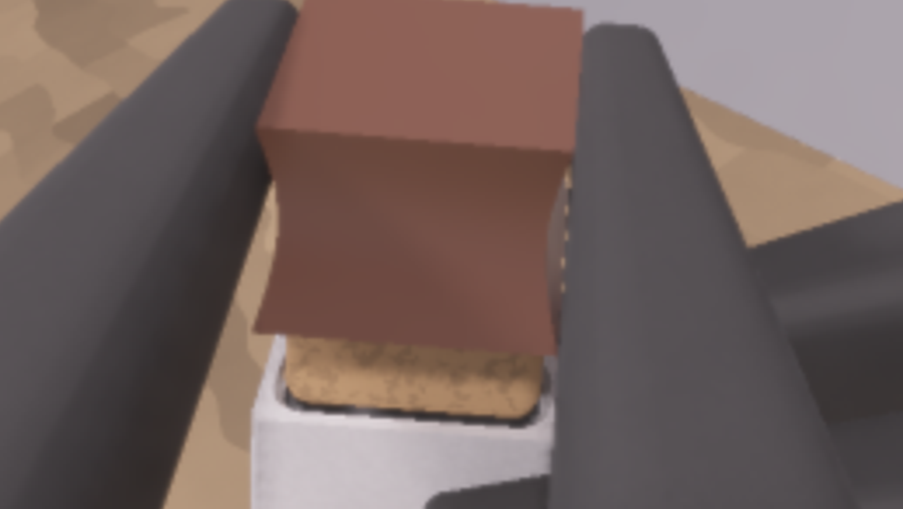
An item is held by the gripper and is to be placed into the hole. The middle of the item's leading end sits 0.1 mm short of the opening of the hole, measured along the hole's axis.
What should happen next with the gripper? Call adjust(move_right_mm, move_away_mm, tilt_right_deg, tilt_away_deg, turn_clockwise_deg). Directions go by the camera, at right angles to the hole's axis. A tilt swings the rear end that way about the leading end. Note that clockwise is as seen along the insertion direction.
adjust(0.0, 0.0, 0, 0, 0)

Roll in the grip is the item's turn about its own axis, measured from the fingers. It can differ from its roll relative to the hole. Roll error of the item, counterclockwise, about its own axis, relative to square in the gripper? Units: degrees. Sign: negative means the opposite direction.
0

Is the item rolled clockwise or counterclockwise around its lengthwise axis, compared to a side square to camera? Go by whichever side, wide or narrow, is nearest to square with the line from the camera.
Clockwise

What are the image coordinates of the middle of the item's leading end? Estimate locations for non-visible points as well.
[414, 382]

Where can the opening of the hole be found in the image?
[414, 383]

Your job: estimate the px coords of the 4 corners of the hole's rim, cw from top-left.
[295, 346], [543, 365], [539, 422], [278, 403]

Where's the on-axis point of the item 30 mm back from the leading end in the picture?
[430, 109]

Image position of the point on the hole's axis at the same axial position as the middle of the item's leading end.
[414, 382]

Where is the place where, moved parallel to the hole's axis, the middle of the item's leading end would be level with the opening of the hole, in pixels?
[414, 383]
